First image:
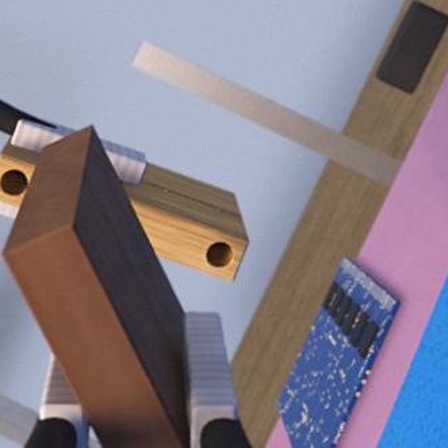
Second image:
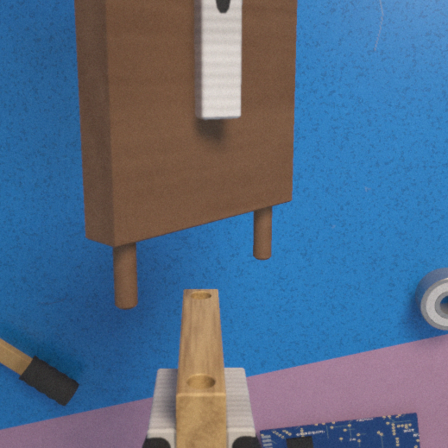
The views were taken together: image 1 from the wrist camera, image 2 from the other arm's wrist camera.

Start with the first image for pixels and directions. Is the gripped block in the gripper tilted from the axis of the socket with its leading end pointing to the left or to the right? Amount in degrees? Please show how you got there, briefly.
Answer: Leading end at (137, 246)
50 mm back along its center line: (137, 376)
If it were straight, that would be at (133, 376)
The difference has a component of 4.2 px to the right
At about 7.47 px/mm, that's 4.2 / 7.47 = 0.6 mm
Its rear end leans asin(0.6 / 50) = 1° that way, so its leading end points to the left
Final answer: Left, 1°
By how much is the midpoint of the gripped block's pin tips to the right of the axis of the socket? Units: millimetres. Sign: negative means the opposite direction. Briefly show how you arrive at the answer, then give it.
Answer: Leading end at (137, 246), socket at (118, 219)
Gap along the axis ≈ 10.6 mm
Pushed straight in, it lands at (137, 227)
Its miss has a component of 19.9 px to the right
Scale that way ≈ 5.1 px/mm
Offset = 19.9 / 5.1 = 3.9 mm
Final answer: 3.9
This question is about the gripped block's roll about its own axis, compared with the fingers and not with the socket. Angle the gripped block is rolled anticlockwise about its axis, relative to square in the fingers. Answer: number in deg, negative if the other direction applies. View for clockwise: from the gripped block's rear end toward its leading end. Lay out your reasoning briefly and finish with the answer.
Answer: Across its leading end, its midline runs from (126, 251) to (147, 241)
Square in the fingers, that would run from (125, 246) to (148, 246)
So it's rolled about 26° anticlockwise
Final answer: 26
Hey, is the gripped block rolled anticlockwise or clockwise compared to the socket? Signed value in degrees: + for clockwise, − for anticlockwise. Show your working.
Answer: Across its leading end, its midline runs from (126, 251) to (147, 241)
Matched to the socket, that would run from (133, 256) to (141, 235)
So it's rolled about 45° clockwise
Final answer: 45
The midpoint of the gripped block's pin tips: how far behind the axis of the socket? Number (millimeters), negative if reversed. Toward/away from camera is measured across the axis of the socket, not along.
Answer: 1.5
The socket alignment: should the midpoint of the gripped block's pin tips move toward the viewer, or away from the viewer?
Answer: Toward
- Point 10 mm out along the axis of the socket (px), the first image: (116, 236)
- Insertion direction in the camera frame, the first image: [-0.02, -0.15, 0.99]
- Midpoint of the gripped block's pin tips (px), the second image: (201, 279)
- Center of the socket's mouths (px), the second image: (200, 331)
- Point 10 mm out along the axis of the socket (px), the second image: (200, 289)
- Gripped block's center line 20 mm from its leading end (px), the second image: (201, 192)
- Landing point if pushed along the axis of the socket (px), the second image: (202, 323)
